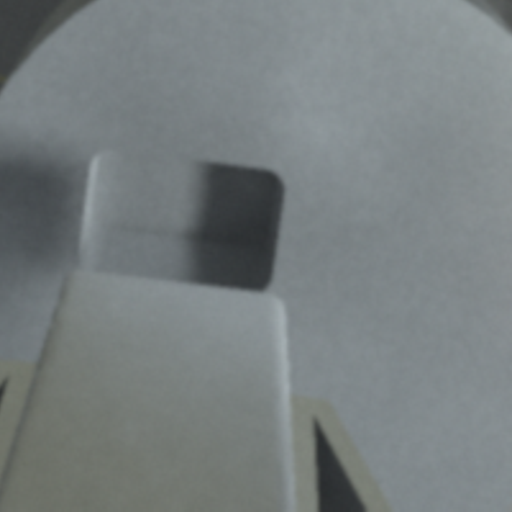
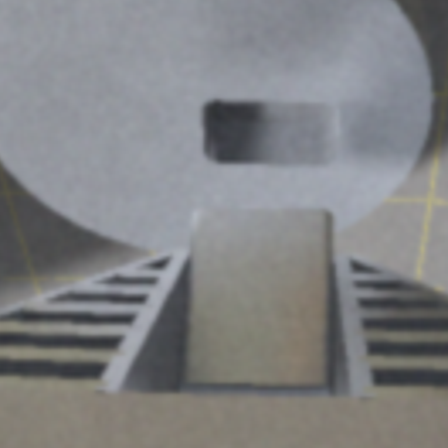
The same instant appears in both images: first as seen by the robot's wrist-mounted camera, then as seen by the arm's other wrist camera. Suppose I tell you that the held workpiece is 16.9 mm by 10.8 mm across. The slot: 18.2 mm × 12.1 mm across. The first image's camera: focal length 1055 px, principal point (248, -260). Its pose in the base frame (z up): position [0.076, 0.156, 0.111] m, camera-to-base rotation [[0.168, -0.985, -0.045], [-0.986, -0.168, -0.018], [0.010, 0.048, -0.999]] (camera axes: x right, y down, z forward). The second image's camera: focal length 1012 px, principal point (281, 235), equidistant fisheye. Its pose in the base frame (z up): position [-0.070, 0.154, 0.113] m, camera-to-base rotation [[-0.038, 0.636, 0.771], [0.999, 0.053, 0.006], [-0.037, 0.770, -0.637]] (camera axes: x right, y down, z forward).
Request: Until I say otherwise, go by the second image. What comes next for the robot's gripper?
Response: It's lined up and straight, so slide it straight in.
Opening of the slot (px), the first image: (181, 222)
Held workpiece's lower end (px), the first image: (167, 348)
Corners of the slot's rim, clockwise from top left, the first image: (93, 146), (287, 171), (269, 298), (76, 272)
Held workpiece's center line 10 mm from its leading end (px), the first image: (155, 442)
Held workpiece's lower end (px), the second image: (264, 234)
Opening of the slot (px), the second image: (269, 134)
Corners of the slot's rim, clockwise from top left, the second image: (200, 99), (339, 103), (334, 167), (205, 163)
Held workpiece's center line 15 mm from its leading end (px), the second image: (259, 336)
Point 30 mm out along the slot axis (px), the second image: (258, 317)
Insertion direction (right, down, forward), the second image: [0.04, -0.77, 0.64]
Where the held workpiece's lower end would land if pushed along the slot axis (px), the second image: (270, 131)
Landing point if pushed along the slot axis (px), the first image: (180, 227)
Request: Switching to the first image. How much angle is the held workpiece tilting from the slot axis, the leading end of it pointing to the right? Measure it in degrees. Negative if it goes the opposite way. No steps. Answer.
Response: 1
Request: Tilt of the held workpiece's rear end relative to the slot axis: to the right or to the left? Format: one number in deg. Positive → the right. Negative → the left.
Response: -1
